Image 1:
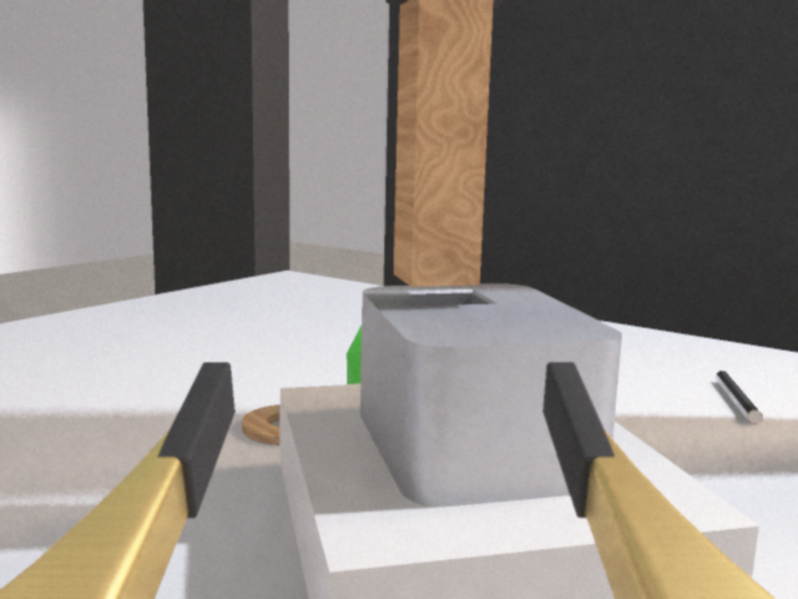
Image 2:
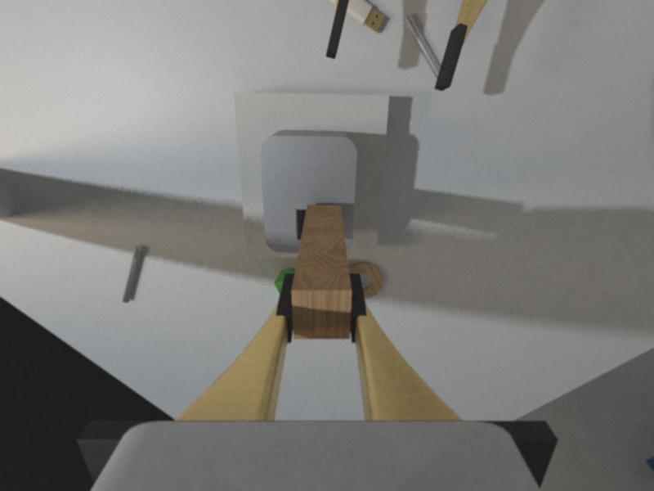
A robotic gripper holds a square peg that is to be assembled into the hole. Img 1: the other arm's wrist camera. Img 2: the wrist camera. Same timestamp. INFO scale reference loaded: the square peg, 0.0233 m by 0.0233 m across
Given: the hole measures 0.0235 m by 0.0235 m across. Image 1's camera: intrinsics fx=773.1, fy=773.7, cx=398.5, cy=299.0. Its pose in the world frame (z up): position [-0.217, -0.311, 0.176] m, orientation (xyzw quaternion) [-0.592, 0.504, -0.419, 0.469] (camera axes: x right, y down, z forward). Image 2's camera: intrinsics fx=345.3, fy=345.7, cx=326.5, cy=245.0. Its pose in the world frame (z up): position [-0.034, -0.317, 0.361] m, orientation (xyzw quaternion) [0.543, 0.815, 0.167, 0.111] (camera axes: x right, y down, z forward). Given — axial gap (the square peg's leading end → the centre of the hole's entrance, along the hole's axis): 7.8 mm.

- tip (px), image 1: (435, 279)
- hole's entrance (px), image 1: (450, 297)
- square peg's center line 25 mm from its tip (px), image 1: (437, 205)
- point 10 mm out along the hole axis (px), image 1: (451, 269)
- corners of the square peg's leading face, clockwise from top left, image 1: (393, 273), (456, 272), (479, 285), (411, 286)
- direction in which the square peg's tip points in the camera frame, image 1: [-0.03, 0.98, 0.21]
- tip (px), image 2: (323, 220)
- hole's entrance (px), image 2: (313, 225)
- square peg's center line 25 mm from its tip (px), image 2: (323, 233)
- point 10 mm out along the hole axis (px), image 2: (312, 230)
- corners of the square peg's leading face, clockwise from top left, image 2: (307, 205), (340, 205), (340, 236), (307, 236)
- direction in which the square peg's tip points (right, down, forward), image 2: [0.00, -0.39, 0.92]
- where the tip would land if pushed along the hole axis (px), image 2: (324, 217)
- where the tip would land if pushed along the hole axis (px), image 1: (434, 301)
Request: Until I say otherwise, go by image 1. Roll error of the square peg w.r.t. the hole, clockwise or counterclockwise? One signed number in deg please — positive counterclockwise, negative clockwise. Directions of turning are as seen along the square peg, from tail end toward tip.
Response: 1
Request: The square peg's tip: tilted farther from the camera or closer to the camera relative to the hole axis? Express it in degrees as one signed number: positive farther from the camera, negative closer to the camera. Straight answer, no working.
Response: 0
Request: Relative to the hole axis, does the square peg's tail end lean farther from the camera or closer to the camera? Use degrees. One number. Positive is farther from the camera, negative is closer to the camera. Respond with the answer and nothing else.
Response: 0
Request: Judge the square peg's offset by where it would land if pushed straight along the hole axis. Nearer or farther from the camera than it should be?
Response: nearer
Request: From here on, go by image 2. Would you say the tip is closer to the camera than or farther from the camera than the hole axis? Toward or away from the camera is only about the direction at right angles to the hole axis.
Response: closer
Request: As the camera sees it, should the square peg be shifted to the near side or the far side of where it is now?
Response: the far side
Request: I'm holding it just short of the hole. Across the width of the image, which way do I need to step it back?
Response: To the left.
